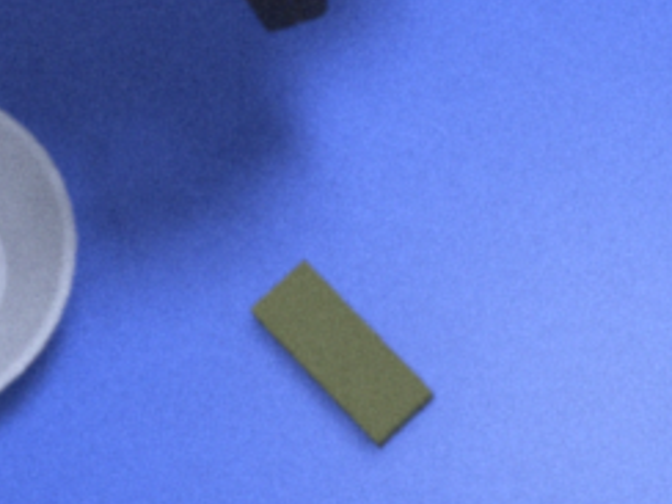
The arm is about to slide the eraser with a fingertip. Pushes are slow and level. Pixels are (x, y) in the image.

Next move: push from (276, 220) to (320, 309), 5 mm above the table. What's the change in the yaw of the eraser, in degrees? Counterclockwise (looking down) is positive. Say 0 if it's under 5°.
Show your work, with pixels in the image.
In the image, it goes mostly down.
The center of mass is at (342, 353).
The push's line passes through the center of mass.
Pushing down, through the center of mass, slides it with almost no turn.
Answer: 0
